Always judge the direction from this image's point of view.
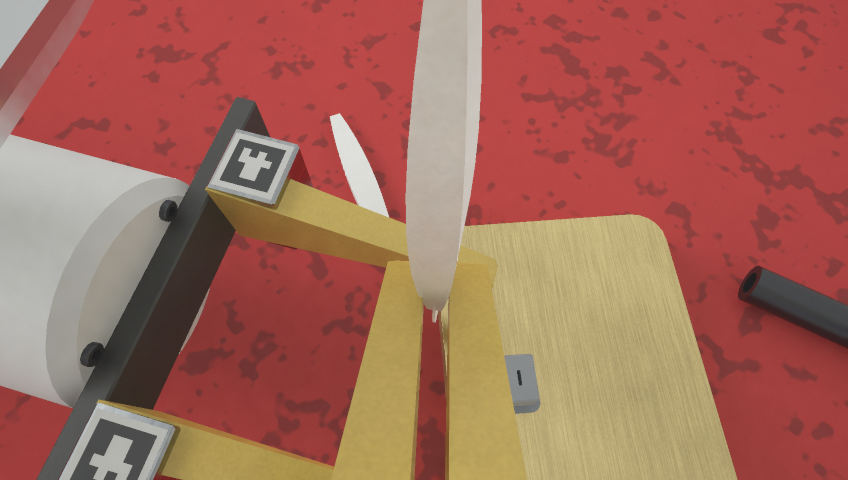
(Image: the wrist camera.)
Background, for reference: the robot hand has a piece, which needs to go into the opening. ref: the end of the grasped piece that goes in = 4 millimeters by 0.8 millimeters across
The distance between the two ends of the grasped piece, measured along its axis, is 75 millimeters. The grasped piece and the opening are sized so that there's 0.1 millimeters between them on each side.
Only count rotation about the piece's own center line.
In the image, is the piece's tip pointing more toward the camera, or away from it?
away
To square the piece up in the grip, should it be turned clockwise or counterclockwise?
counterclockwise
